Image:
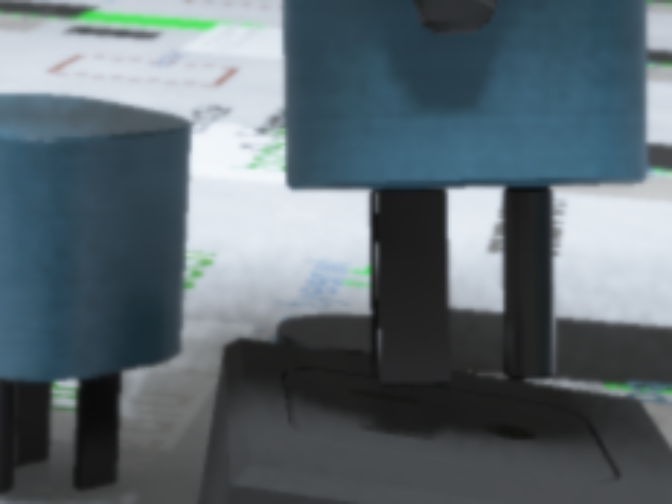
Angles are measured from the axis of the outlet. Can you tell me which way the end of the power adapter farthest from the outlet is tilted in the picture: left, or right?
Left

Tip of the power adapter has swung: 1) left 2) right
2

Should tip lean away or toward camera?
away

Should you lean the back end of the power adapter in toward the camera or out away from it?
toward

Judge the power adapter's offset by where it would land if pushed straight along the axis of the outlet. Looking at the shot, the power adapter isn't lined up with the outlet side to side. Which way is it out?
Right

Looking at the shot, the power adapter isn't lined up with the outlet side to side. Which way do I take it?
Left

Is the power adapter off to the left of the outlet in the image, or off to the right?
It's off to the right.
